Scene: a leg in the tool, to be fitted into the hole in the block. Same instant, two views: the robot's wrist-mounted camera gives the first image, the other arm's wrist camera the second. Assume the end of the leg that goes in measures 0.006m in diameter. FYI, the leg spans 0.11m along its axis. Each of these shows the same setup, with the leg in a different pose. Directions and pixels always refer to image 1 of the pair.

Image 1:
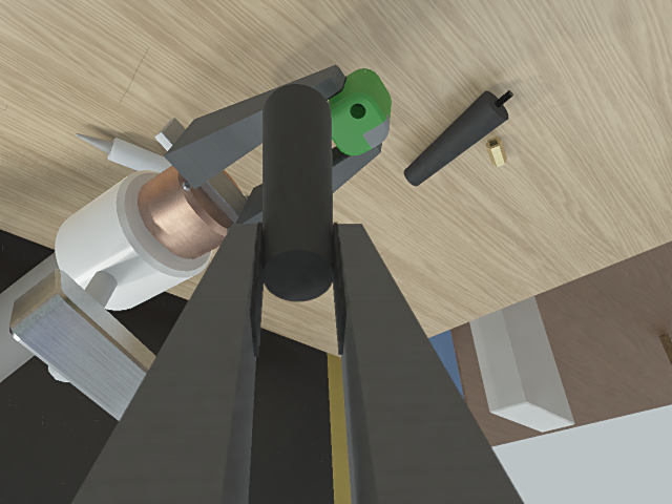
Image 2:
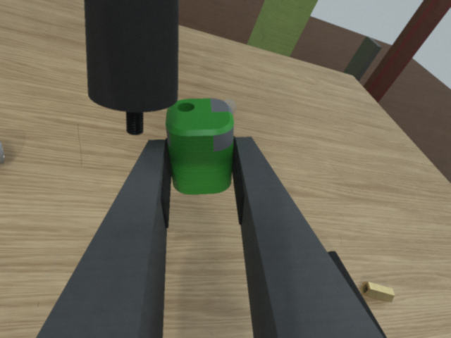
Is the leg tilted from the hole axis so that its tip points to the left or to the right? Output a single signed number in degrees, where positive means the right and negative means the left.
-10
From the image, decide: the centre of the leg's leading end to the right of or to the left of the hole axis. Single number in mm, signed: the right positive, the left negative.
-26

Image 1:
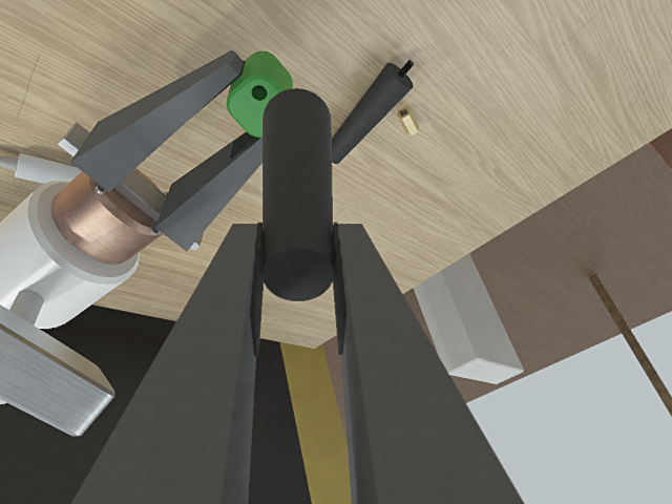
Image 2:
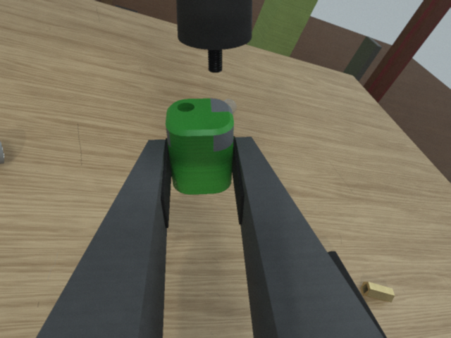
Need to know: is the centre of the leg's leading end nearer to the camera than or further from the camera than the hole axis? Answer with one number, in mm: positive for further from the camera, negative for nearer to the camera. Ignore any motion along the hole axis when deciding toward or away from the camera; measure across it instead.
1
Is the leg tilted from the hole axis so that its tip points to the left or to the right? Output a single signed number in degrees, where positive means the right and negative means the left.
0
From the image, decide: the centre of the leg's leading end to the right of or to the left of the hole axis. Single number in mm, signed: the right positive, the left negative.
17
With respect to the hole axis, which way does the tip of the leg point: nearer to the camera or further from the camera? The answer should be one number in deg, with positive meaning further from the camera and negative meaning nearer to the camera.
1

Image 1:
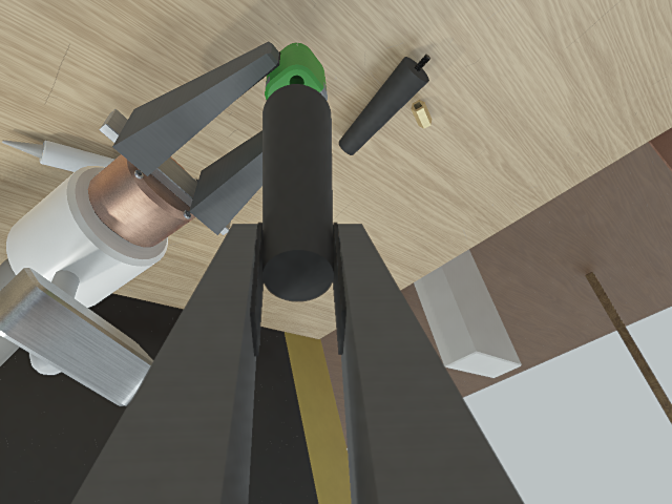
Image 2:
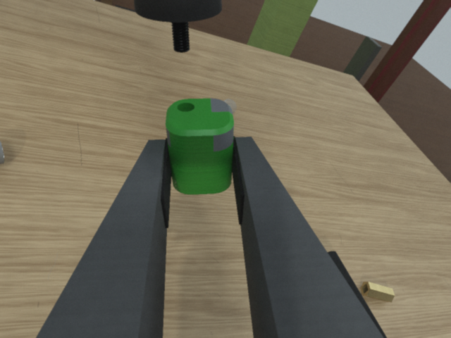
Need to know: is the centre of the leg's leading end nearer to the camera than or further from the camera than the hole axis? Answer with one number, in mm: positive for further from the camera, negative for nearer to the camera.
0
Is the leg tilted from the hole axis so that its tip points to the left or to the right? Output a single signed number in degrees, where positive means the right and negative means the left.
0
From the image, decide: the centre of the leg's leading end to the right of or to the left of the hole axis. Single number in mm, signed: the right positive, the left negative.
0
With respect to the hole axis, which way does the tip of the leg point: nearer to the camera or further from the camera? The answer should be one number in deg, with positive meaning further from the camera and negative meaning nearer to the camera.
0
